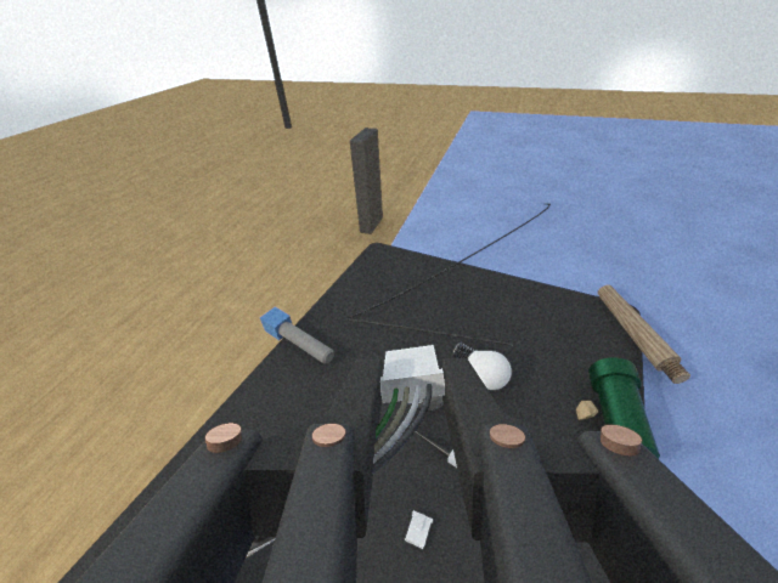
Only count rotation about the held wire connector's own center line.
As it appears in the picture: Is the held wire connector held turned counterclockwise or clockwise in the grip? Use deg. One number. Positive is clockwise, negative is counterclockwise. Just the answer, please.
-8
